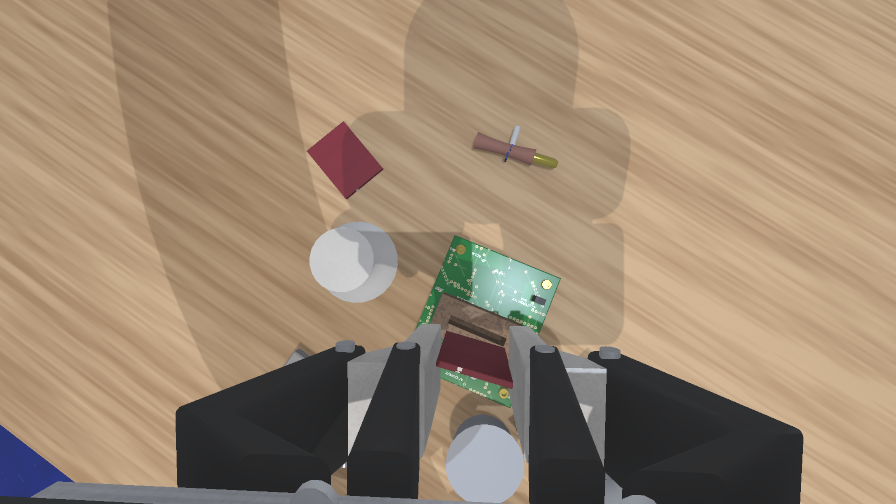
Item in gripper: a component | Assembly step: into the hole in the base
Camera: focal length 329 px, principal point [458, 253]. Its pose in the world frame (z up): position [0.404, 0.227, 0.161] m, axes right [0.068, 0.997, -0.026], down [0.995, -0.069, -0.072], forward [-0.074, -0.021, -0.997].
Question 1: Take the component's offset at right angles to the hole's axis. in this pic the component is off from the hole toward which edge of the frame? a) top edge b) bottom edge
b
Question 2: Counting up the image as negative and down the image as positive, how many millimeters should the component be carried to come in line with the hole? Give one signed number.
-2 mm
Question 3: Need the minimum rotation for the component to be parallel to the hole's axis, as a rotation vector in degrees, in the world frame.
[-2, -6, 0]
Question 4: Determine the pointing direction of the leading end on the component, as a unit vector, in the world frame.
[-0.11, 0.03, -0.99]
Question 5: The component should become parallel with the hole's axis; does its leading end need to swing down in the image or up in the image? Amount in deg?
6 degrees down
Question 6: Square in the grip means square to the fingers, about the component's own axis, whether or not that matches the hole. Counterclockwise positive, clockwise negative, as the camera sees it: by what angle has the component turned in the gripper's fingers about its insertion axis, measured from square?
-15°
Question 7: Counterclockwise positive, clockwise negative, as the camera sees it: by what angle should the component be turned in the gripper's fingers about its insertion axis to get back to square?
15°
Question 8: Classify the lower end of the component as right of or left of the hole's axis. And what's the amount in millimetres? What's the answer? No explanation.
1 mm left
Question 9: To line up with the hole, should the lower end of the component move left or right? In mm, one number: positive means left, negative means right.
-1
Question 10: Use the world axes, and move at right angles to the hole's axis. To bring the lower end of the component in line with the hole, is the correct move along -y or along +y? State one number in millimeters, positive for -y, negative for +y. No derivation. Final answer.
-1
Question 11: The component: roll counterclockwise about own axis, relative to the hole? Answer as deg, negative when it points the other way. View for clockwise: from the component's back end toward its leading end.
6
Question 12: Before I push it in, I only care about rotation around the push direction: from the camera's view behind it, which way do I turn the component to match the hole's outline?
Clockwise
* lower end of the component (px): [474, 341]
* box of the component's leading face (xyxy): [444, 330, 504, 352]
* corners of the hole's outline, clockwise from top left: [451, 314], [506, 338], [503, 346], [447, 323]
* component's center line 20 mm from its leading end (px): [474, 359]
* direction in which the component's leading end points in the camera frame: [0.05, -0.04, 1.00]
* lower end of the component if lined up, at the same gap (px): [477, 335]
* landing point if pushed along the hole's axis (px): [474, 336]
